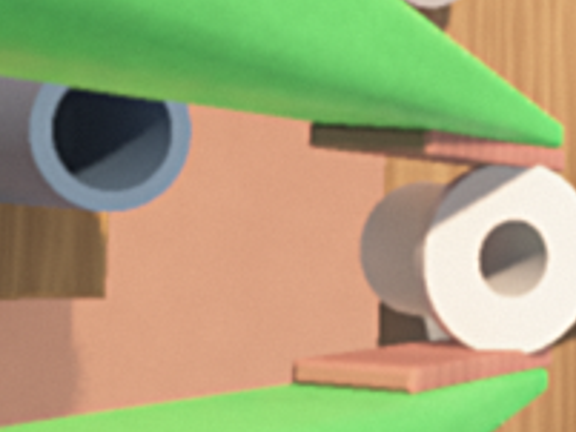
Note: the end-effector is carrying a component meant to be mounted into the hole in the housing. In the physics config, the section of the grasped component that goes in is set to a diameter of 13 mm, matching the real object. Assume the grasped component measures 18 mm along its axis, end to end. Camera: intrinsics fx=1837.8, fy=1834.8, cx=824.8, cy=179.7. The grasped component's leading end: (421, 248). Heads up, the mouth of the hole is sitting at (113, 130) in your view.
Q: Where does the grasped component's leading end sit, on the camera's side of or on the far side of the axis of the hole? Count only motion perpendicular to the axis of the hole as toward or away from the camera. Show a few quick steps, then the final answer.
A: Leading end at (421, 248), hole at (113, 130)
Gap along the axis ≈ 40.9 mm
Pushed straight in, it lands at (231, 229)
Its miss has a component of 124.7 px away from the camera
Scale that way ≈ 8.66 px/mm
Offset = 124.7 / 8.66 = 14.4 mm
Final answer: far side

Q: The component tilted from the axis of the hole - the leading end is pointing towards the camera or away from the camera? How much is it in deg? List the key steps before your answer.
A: If it were straight, the component would be seen about 31° from end-on
It's seen about 27° from end-on
Its rear end leans 31 - 27 = 4° towards the camera, so its leading end points away from the camera
Final answer: away, 4°

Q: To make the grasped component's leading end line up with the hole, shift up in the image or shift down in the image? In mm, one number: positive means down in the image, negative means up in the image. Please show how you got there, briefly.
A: Leading end at (421, 248), hole at (113, 130)
Gap along the axis ≈ 40.9 mm
Pushed straight in, it lands at (231, 229)
Its miss has a component of 92.2 px down in the image
Scale that way ≈ 8.93 px/mm
Offset = 92.2 / 8.93 = 10.3 mm
Final answer: -10.3

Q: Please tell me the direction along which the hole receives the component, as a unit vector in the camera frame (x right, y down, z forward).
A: [-0.69, -0.02, 0.72]

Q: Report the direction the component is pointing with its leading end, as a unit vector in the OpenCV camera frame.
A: [-0.63, -0.02, 0.78]

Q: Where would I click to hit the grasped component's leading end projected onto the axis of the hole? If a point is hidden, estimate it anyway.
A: (292, 132)
